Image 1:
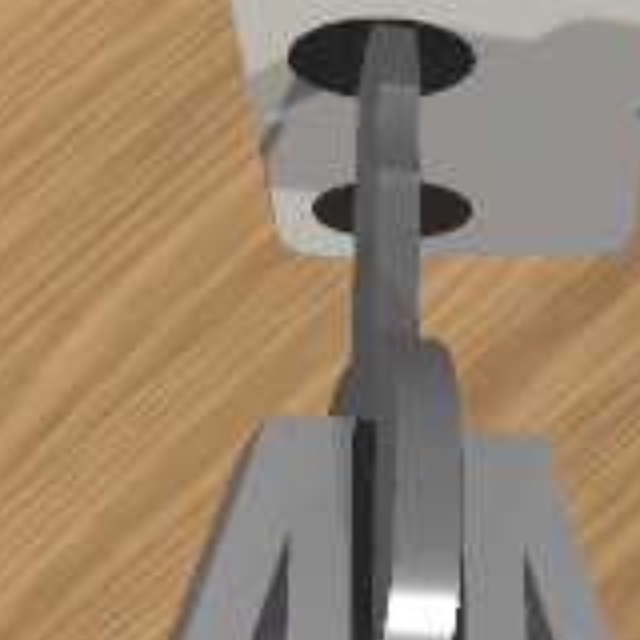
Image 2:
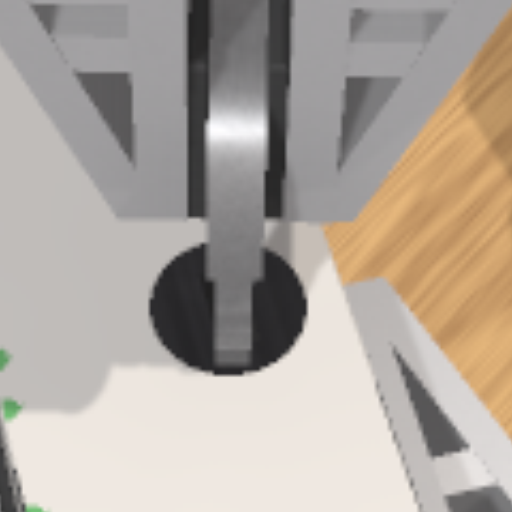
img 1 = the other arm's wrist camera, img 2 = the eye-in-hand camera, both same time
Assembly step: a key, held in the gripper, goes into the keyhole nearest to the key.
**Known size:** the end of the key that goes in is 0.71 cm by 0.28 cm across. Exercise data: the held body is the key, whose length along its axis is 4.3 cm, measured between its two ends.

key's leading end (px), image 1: (391, 33)
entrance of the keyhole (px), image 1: (381, 59)
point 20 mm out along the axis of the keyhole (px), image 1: (375, 342)
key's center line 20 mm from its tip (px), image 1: (386, 322)
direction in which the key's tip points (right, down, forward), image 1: [0.00, -0.85, 0.53]
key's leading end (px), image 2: (232, 352)
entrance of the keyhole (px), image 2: (228, 306)
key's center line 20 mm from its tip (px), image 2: (235, 216)
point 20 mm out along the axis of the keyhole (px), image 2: (230, 167)
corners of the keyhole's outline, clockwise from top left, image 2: (197, 273), (235, 264), (259, 340), (221, 349)
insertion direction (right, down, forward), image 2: [-0.02, 0.62, 0.78]
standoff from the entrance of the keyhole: 0 mm
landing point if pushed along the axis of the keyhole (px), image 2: (232, 353)
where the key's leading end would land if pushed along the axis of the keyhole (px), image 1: (391, 31)
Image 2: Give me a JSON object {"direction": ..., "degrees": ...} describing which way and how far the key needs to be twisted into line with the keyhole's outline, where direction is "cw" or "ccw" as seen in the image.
{"direction": "ccw", "degrees": 16}
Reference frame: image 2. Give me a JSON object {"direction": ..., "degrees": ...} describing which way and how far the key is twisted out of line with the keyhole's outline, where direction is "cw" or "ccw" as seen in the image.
{"direction": "cw", "degrees": 16}
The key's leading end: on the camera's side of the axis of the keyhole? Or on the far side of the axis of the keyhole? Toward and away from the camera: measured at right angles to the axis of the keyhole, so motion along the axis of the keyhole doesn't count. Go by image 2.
camera's side
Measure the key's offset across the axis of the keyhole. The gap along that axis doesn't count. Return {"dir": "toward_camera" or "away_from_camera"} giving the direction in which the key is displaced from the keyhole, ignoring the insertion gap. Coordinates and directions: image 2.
{"dir": "toward_camera"}
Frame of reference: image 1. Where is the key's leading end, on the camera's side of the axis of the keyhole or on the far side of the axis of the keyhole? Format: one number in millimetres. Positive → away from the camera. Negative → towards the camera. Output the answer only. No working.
-4
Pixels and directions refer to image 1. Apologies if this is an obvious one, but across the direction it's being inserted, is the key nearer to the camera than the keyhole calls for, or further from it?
nearer
